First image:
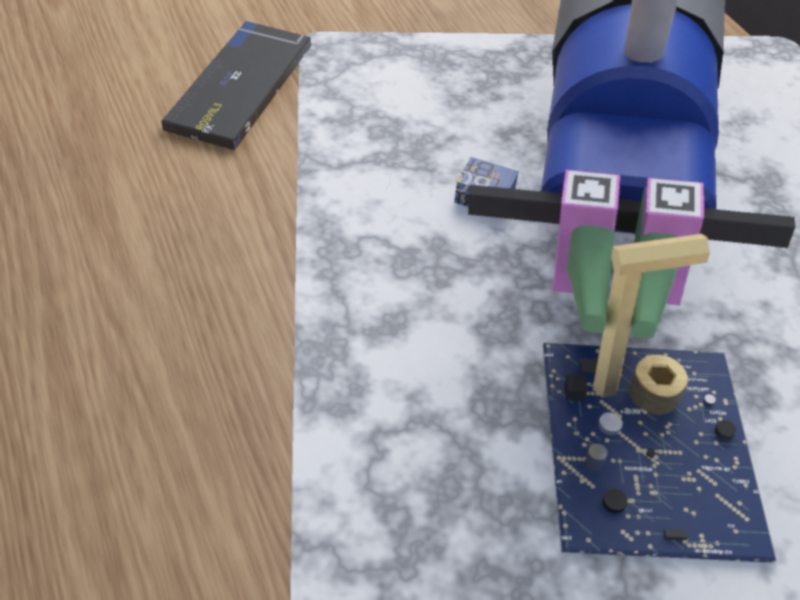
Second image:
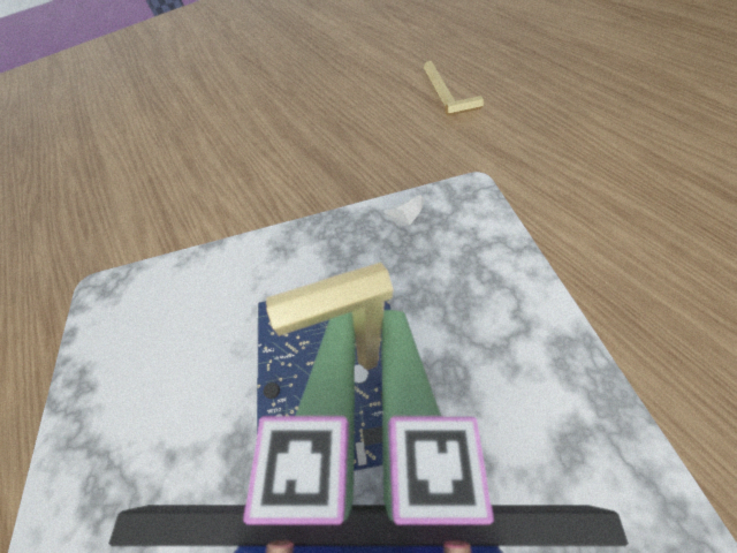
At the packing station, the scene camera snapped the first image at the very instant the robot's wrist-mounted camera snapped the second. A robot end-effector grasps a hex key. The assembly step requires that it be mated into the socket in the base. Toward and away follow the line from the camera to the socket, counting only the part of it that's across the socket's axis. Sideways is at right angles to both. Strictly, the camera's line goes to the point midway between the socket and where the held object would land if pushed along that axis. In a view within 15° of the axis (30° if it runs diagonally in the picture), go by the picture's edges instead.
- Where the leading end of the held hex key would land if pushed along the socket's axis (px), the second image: (370, 366)
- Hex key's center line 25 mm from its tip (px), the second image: (368, 339)

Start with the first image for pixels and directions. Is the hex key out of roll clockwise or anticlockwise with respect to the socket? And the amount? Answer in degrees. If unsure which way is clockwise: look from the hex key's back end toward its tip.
10 degrees anticlockwise
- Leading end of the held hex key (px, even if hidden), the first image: (605, 388)

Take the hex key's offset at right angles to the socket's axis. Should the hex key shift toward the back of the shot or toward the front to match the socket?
Toward the back

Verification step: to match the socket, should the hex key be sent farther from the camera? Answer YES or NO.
YES
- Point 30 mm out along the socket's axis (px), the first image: (685, 319)
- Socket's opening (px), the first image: (662, 374)
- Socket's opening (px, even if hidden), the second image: (318, 415)

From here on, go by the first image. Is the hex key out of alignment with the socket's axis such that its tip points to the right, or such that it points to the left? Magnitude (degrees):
5 degrees right
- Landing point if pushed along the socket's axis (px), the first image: (599, 406)
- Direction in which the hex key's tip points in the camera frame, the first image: [0.04, 0.67, 0.74]
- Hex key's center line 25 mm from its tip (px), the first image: (614, 340)
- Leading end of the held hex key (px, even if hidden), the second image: (368, 359)

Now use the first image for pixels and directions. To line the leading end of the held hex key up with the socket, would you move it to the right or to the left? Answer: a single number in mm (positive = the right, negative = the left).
15.8

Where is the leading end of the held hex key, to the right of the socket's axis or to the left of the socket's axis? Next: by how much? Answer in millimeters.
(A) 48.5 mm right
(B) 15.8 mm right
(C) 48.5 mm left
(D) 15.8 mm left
D
